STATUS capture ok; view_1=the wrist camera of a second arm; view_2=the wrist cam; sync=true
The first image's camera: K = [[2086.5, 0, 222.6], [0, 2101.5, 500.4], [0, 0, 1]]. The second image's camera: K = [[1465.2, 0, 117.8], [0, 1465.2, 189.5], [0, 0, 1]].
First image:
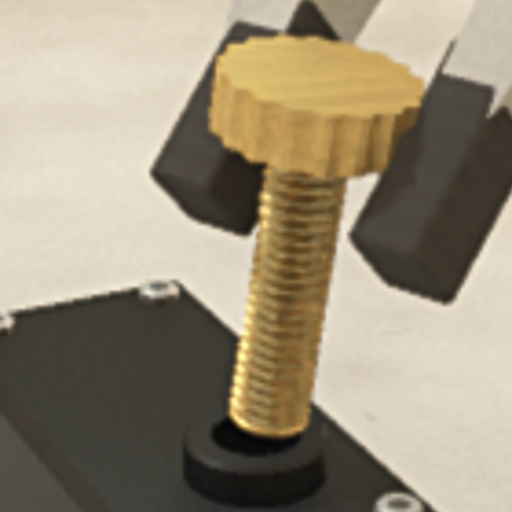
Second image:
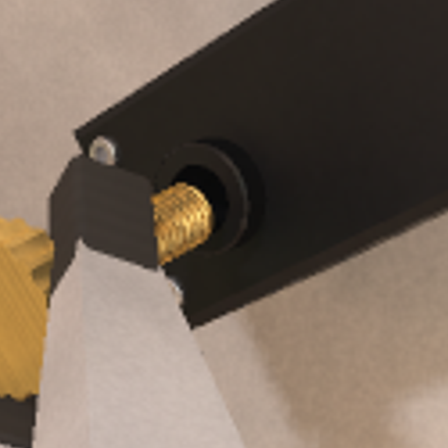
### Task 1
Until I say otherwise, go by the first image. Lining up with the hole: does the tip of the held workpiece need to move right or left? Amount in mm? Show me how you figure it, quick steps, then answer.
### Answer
Leading end at (268, 417), hole at (255, 434)
Gap along the axis ≈ 2.0 mm
Pushed straight in, it lands at (268, 434)
Its miss has a component of 13.0 px right
Scale that way ≈ 10.06 px/mm
Offset = 13.0 / 10.06 = 1.3 mm
=> Left, 1.3 mm
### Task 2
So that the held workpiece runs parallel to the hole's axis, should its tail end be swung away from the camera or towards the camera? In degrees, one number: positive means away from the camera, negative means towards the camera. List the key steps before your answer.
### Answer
If it were straight, the held workpiece would be seen about 62° from end-on
It's seen about 60° from end-on
Its tail end leans 62 - 60 = 2° towards the camera, so its leading end points away from the camera
=> 2
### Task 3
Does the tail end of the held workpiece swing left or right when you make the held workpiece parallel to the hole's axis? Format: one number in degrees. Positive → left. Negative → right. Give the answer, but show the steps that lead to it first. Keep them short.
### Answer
Leading end at (268, 417)
30 mm back along its center line: (313, 132)
If it were straight, that would be at (272, 125)
The difference has a component of 40.8 px right
At about 10.94 px/mm, that's 40.8 / 10.94 = 3.7 mm
Its tail end leans asin(3.7 / 30) = 7° that way, so its leading end points left
=> 7
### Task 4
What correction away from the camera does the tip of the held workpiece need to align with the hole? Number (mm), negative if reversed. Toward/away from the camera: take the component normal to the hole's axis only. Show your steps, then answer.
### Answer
The first image: leading end at (268, 417), hole at (255, 434)
The second image: leading end at (189, 213), hole at (198, 200)
Let g be the gap along the axis, d the offset away from the first image's camera, and s the offset to the right in the first image
s ≈ 1.3 mm
In the first image it looks 1.7 mm out along the axis: 0.88 g + 0.47 d = 1.7
In the second image it looks 1.6 mm out along the axis: 0.61 g - 0.75 d + 0.25 s = 1.6
Solving: g = 2.0 mm, d = -0.1 mm
=> 0.1
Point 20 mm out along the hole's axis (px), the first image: (257, 246)
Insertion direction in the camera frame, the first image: [0.00, 0.87, 0.50]
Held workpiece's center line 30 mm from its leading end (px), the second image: (25, 299)
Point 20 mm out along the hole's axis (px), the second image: (98, 233)
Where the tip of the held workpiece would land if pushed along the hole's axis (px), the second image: (198, 210)
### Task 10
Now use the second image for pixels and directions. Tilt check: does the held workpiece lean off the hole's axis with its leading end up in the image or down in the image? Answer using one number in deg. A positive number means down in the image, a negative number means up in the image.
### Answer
-6
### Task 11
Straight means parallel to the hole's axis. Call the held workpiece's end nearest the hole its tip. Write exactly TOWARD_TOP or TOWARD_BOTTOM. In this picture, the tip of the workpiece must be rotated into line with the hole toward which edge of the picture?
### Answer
TOWARD_BOTTOM
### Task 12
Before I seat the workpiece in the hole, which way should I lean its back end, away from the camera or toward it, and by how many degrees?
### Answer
Toward the camera, by 4 degrees.
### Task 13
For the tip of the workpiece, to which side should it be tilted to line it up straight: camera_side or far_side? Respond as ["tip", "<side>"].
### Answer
["tip", "far_side"]
